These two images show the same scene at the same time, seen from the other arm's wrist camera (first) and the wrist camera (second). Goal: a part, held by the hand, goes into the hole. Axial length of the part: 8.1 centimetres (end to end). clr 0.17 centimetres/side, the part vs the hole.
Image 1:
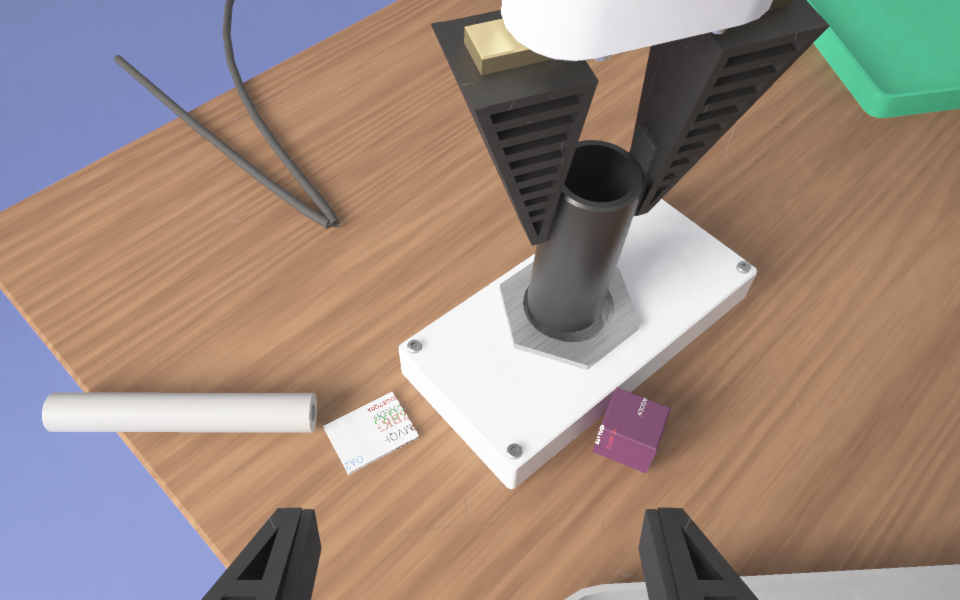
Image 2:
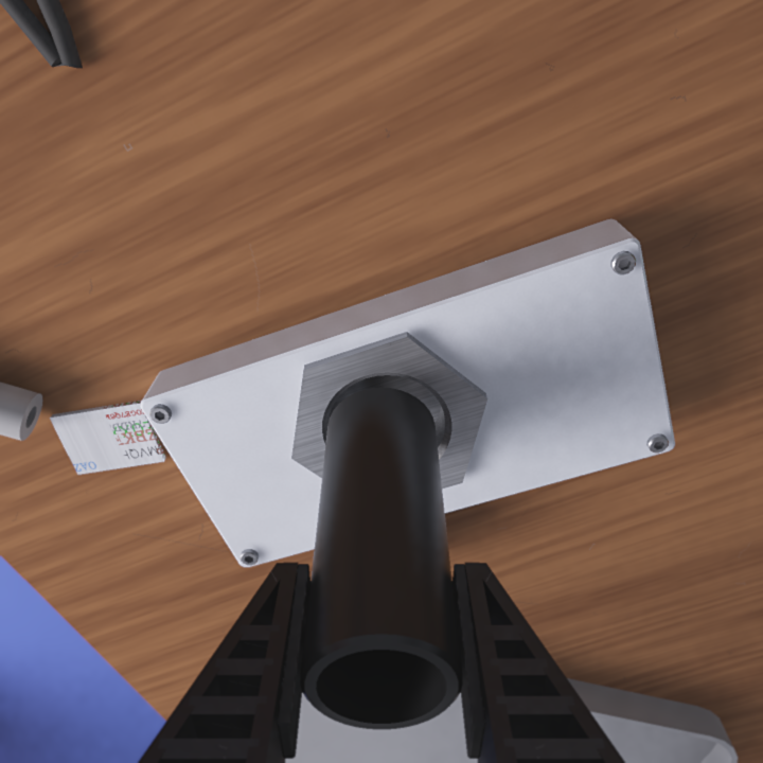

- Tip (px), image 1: (564, 299)
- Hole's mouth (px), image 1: (568, 304)
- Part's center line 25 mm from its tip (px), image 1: (573, 266)
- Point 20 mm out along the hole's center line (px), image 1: (573, 275)
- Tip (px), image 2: (381, 431)
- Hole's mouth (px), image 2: (386, 429)
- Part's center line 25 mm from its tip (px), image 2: (381, 490)
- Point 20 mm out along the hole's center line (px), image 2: (387, 469)
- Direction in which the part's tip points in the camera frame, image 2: [0.00, -0.56, 0.83]
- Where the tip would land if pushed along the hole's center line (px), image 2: (381, 427)
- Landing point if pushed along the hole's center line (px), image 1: (564, 303)

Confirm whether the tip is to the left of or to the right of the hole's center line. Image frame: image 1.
Left

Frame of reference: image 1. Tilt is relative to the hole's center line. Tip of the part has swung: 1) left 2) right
1

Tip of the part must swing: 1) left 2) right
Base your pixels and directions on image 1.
2

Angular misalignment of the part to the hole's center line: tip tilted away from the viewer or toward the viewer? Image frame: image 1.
Away

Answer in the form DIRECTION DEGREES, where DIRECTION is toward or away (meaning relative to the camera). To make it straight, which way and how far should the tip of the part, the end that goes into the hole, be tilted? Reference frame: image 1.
toward 4.0

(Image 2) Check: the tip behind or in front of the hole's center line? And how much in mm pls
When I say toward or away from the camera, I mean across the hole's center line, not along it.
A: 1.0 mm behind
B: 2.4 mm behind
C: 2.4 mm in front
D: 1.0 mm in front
D

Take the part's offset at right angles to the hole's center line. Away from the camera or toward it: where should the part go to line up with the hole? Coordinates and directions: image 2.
Away from it
